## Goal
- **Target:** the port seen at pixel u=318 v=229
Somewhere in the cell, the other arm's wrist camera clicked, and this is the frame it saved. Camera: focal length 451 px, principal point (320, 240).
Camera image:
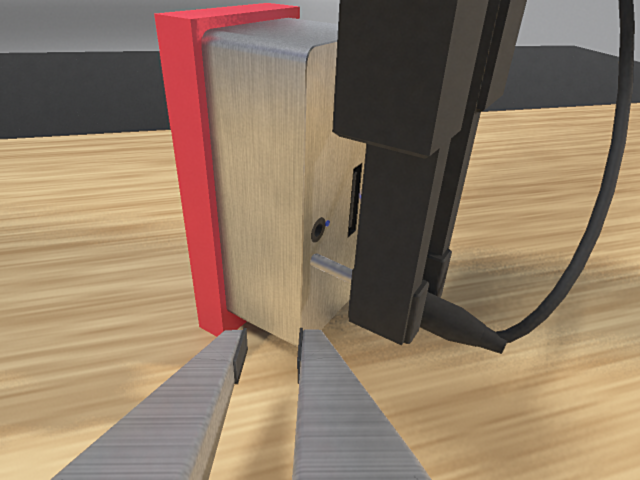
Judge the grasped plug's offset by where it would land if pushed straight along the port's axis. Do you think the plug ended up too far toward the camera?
Yes

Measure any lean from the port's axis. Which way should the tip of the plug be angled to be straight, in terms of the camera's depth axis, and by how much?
Away from the camera, 7°

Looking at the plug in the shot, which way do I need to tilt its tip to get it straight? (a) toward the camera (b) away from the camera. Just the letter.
b

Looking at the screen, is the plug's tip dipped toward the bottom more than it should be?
No

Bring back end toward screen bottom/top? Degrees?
Toward screen top, 3°

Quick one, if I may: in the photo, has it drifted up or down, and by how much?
Down, 9 mm
